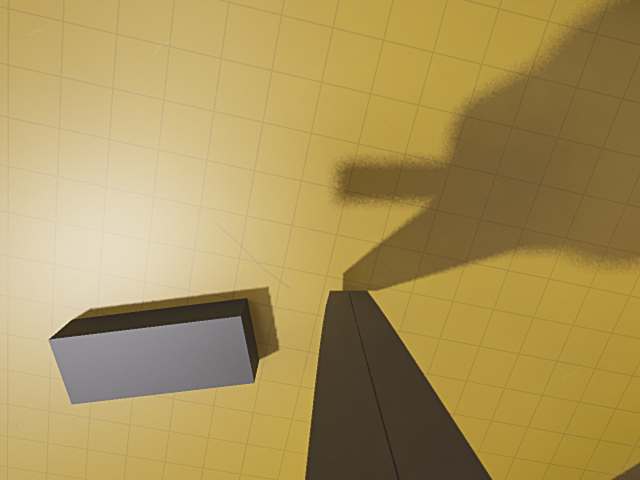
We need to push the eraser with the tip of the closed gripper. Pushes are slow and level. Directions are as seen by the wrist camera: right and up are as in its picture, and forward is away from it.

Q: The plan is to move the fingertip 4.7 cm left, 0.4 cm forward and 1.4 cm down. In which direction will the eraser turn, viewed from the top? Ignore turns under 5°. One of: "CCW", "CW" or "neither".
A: neither
